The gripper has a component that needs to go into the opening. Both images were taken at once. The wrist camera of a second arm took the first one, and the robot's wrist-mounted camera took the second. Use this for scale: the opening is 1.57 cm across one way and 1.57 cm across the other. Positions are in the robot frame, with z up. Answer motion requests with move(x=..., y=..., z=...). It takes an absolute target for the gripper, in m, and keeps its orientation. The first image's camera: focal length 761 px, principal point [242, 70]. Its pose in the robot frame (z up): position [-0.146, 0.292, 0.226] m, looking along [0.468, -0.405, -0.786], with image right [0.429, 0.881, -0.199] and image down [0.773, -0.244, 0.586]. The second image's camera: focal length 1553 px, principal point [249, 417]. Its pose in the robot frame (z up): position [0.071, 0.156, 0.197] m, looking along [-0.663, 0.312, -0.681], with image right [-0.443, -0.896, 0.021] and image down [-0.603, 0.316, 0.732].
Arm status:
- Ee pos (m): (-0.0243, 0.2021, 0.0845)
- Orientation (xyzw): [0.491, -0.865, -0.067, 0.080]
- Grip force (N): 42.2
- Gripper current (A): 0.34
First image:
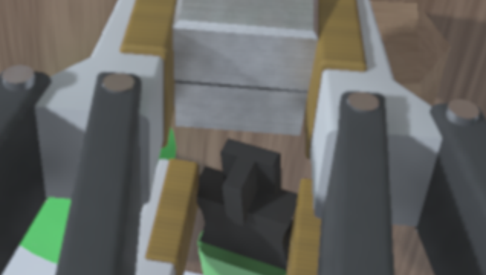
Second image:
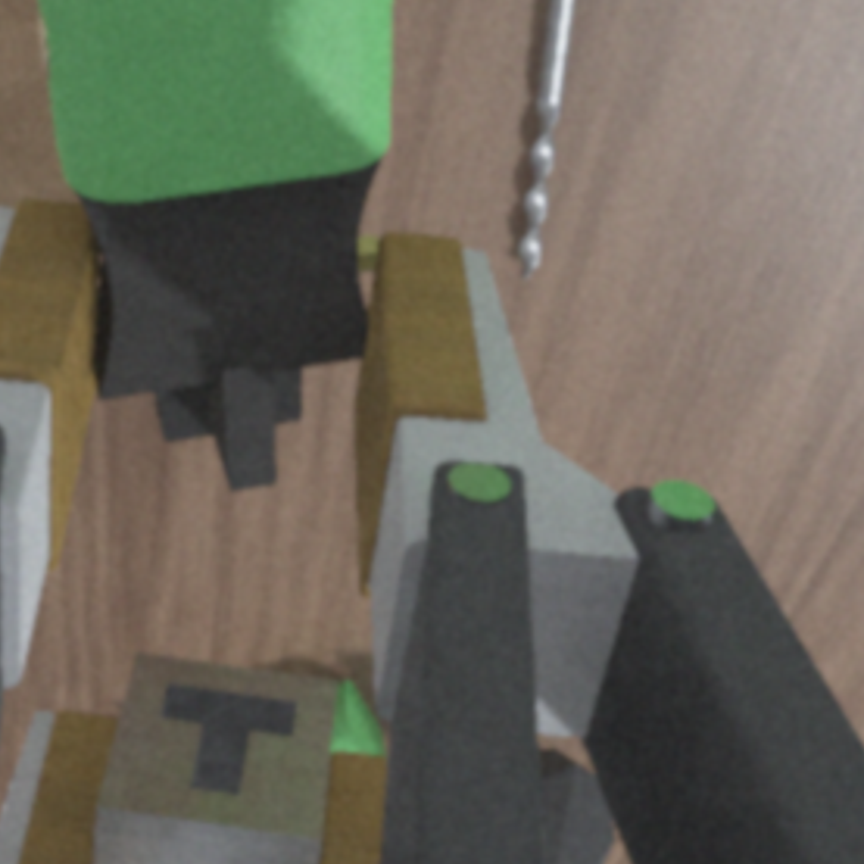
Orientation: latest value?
[0.491, -0.865, -0.067, 0.080]
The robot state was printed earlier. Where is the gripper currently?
(-0.0243, 0.2021, 0.0845)
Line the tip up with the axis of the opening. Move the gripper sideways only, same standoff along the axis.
move(x=-0.0240, y=0.2006, z=0.0893)
